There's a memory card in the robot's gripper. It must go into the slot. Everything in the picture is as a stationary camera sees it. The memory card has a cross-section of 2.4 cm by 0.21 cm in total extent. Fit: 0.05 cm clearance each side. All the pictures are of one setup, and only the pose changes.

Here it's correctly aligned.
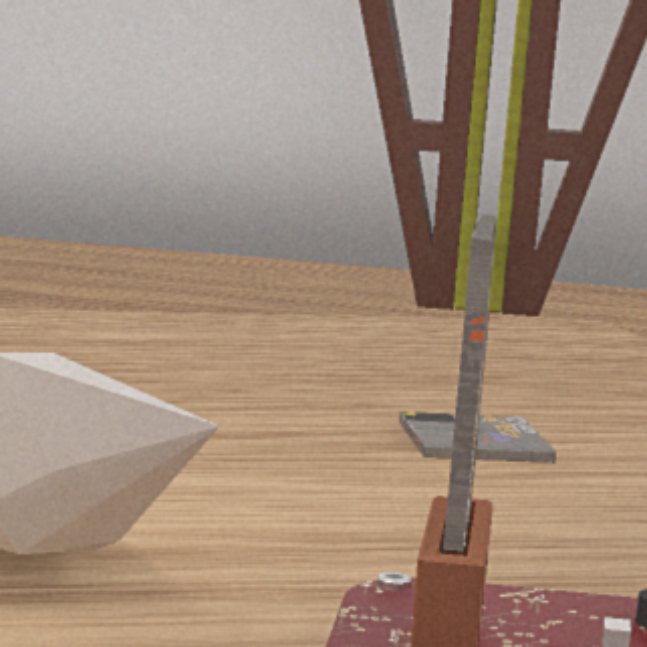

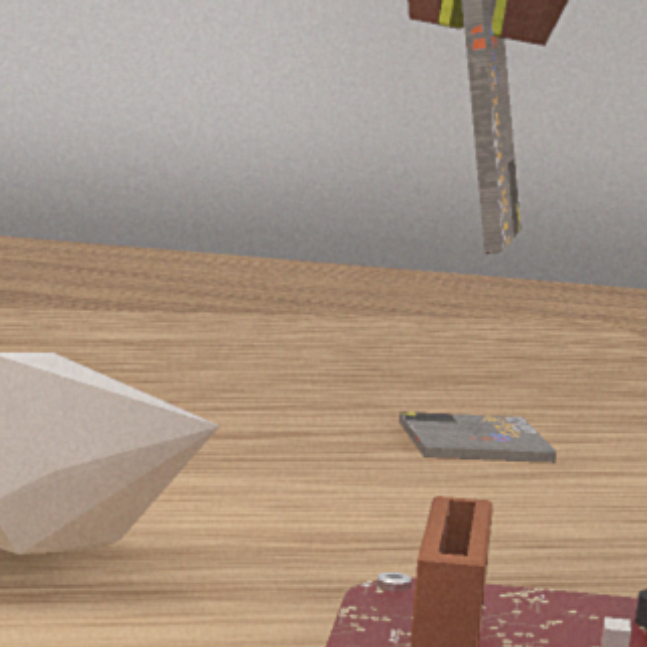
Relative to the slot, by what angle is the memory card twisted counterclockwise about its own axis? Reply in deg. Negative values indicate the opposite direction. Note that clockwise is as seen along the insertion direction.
-3.9

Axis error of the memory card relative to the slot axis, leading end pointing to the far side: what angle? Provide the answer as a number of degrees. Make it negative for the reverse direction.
-0.7

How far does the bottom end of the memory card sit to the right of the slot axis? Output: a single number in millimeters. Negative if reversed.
2.1

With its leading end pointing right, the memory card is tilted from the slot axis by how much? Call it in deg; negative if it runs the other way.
10.7
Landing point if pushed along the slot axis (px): (481, 473)
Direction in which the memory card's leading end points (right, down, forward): [0.12, 0.94, 0.30]
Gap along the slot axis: 27.7 mm

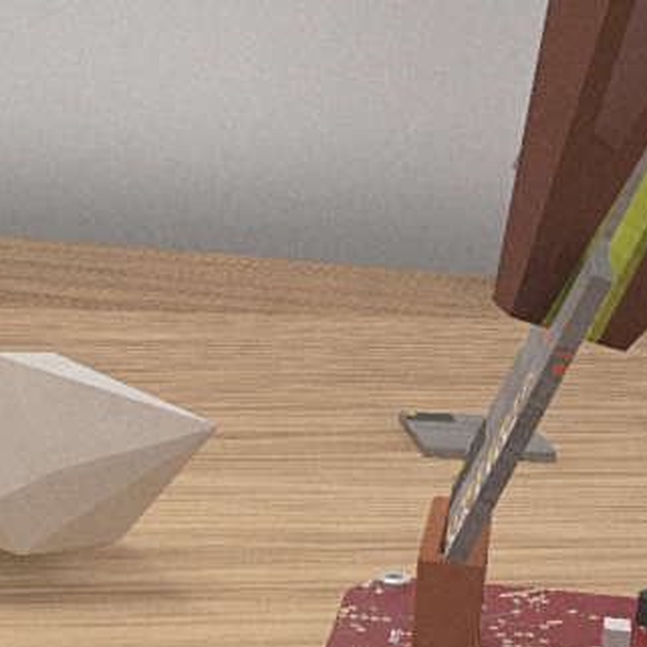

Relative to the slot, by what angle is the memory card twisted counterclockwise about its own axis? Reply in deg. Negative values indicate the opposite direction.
2.6

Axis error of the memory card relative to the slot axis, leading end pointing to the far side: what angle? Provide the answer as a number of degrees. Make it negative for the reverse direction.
6.4

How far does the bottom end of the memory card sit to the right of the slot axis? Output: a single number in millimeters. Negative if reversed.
-0.1

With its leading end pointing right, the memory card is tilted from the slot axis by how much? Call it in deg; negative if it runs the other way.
-21.0

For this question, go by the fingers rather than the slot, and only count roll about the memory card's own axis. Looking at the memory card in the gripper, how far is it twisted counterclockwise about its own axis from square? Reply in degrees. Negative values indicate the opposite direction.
-30.4
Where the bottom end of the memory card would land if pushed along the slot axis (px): (455, 541)
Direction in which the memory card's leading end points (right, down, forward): [-0.40, 0.80, 0.44]
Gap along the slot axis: 2.0 mm

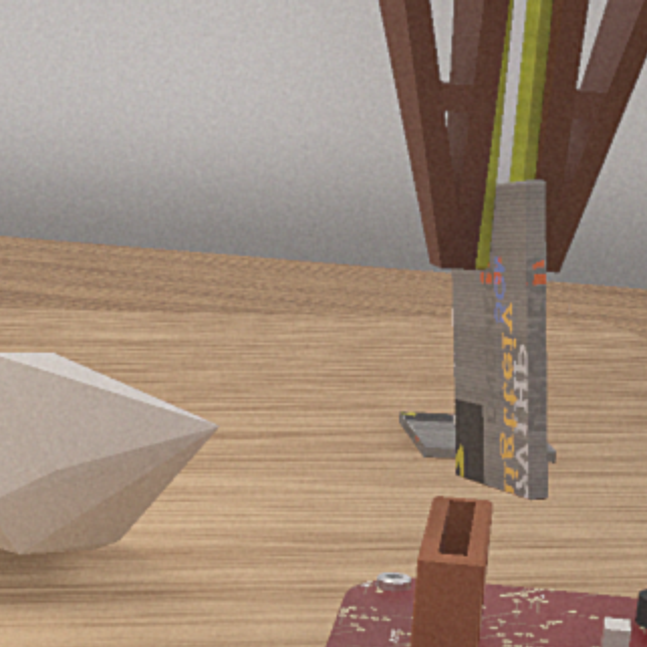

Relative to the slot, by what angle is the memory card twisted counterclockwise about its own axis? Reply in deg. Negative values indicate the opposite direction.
20.7

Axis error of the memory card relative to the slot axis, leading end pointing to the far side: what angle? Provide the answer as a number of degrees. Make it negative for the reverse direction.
-5.1

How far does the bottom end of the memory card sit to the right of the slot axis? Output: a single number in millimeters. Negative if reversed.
4.1

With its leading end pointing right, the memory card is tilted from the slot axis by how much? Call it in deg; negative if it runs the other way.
6.5

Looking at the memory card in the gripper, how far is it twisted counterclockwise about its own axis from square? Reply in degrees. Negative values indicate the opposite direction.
-0.3
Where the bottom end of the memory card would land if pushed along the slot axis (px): (495, 525)
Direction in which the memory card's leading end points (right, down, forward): [0.04, 0.97, 0.24]
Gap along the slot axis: 4.3 mm

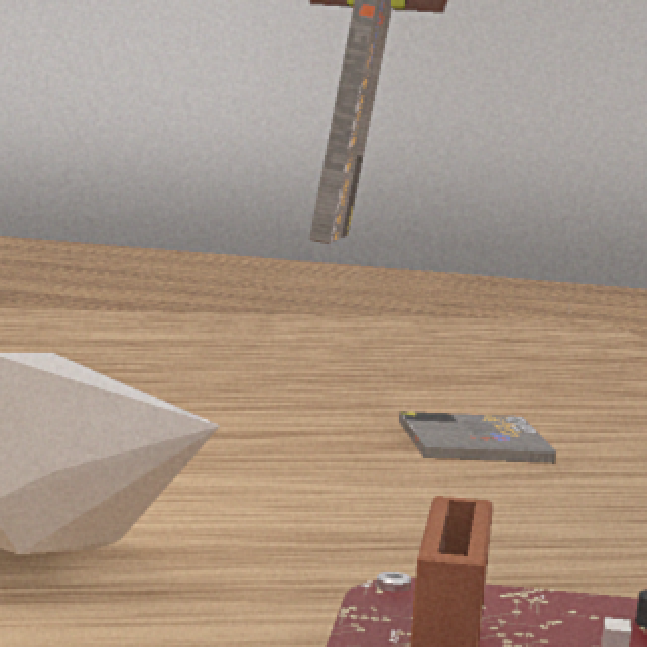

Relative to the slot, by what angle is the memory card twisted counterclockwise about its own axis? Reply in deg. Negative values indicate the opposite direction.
0.5

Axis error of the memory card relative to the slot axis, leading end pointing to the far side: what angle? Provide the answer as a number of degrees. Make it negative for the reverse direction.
-3.5

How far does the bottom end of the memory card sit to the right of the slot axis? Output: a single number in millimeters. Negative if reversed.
-16.3

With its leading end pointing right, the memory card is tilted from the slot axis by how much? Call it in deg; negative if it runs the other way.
-7.0
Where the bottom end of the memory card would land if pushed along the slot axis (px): (310, 508)
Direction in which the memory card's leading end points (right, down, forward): [-0.19, 0.94, 0.28]
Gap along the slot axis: 29.4 mm

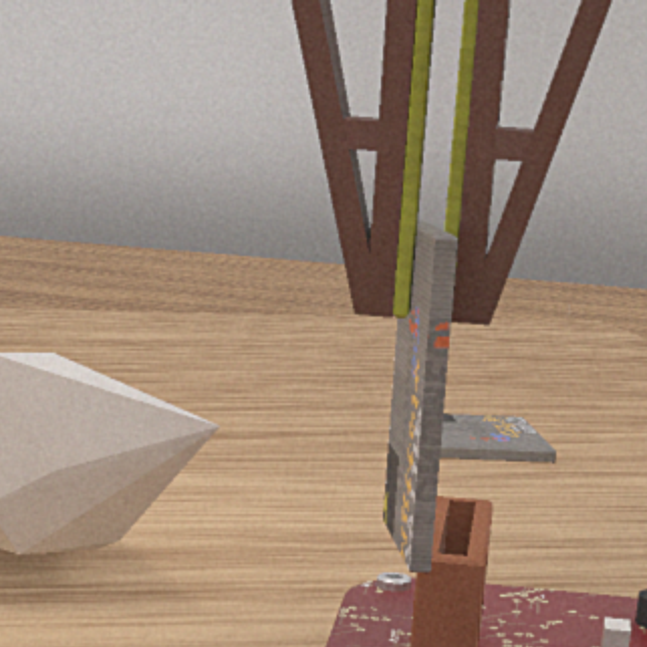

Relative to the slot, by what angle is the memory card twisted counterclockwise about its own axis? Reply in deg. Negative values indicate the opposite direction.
10.6

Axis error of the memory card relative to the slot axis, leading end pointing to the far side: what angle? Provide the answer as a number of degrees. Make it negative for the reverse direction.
-2.1

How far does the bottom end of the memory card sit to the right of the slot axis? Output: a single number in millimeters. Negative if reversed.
-5.4

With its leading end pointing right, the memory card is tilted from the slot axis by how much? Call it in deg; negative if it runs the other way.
0.5

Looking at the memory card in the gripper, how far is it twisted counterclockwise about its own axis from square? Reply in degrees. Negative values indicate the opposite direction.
10.6
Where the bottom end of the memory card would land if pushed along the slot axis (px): (404, 551)
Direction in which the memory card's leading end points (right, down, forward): [-0.06, 0.95, 0.30]
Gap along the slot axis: 0.6 mm

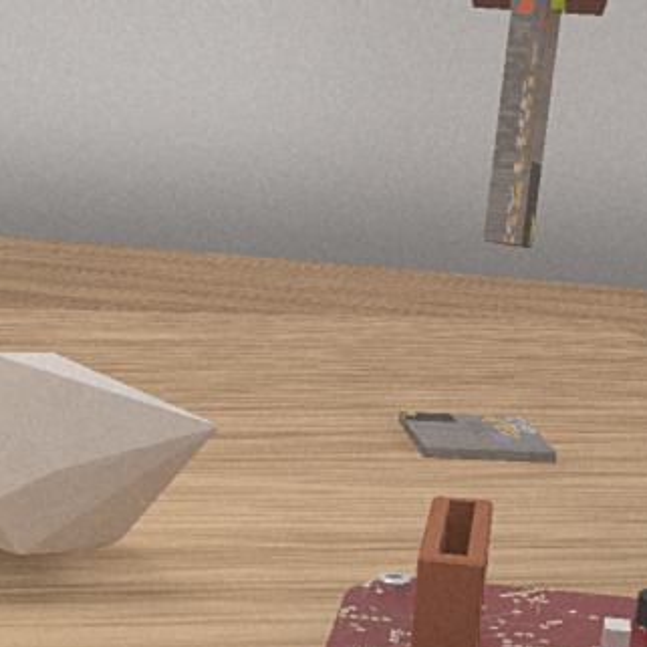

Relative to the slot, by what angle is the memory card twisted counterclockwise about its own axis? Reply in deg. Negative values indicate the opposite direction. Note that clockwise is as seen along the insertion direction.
-6.8

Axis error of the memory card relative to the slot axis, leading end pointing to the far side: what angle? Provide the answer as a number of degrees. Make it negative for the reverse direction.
-6.3

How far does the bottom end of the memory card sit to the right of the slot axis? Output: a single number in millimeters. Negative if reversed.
2.5

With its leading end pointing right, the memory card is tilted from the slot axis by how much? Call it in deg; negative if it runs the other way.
-1.4
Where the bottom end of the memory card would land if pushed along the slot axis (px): (481, 523)
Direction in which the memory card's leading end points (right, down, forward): [-0.10, 0.97, 0.23]
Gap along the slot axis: 30.1 mm

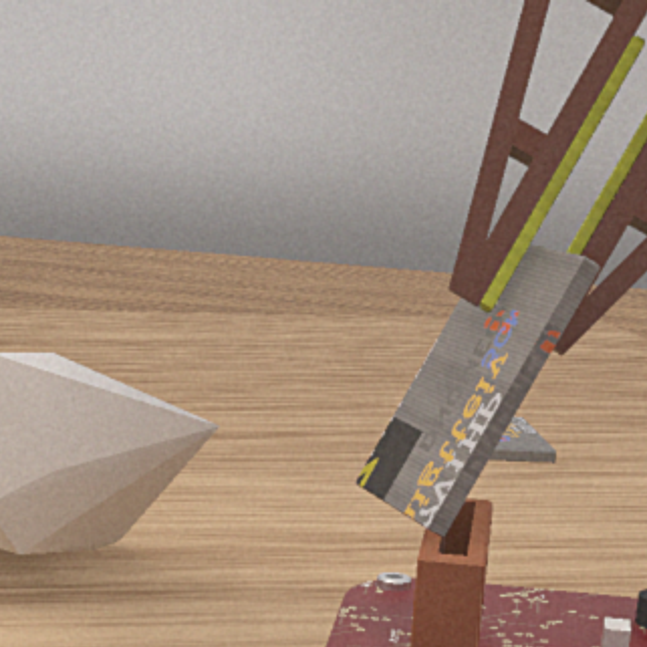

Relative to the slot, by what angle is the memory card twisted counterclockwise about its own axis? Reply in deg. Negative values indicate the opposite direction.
23.2

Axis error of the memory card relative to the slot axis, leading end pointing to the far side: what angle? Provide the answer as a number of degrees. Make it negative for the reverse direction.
-12.7

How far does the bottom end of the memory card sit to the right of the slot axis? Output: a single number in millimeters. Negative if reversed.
-6.8

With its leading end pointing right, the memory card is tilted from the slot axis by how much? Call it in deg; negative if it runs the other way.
-25.1

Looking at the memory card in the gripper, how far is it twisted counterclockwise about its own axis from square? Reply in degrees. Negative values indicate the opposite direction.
23.2
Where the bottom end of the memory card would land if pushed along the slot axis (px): (396, 517)
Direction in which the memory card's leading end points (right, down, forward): [-0.49, 0.86, 0.14]
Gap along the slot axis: 0.9 mm
